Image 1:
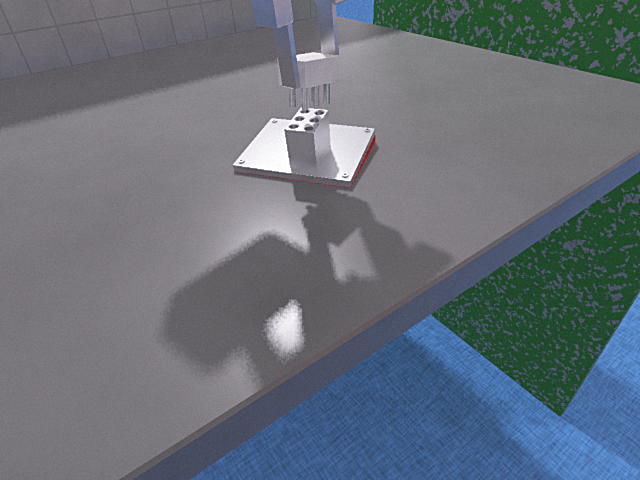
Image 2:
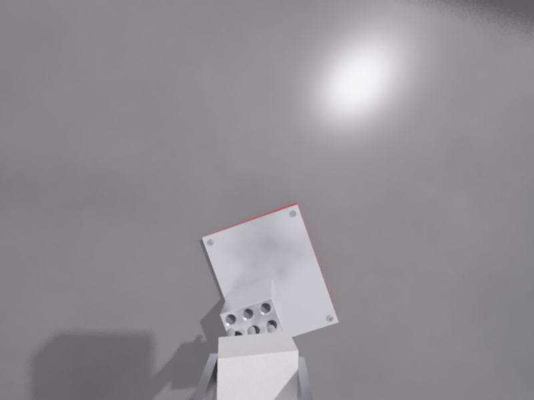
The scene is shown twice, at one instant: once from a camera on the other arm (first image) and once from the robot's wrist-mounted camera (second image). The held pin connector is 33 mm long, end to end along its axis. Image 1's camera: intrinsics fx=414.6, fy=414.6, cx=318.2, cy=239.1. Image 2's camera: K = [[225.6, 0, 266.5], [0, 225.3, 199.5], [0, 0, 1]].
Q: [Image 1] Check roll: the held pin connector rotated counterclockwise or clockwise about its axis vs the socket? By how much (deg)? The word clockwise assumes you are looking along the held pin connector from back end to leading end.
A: 21° clockwise
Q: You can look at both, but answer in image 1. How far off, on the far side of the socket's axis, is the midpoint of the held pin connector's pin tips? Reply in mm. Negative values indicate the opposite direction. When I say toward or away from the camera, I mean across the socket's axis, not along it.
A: -1.5
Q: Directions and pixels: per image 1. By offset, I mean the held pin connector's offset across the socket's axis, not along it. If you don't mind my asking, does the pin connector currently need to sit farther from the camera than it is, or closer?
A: farther
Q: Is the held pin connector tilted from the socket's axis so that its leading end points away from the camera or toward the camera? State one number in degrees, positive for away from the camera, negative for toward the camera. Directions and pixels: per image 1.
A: -12
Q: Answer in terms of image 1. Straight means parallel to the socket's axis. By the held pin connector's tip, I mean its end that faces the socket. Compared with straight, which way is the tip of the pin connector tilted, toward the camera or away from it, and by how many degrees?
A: Toward the camera, 12°
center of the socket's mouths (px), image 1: (306, 119)
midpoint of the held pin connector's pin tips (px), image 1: (309, 104)
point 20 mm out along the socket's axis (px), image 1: (304, 93)
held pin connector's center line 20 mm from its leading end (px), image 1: (309, 75)
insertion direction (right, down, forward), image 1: [0.07, 0.72, 0.69]
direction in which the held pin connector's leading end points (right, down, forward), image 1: [0.00, 0.86, 0.52]
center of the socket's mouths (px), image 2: (251, 323)
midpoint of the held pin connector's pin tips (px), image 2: (250, 340)
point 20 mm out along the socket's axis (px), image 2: (247, 344)
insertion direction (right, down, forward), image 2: [0.04, -0.06, 1.00]
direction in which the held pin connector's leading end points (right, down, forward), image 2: [-0.18, 0.02, 0.98]
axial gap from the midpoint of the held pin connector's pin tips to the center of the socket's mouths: 11.9 mm
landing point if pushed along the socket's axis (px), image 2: (252, 328)
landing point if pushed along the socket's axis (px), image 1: (311, 119)
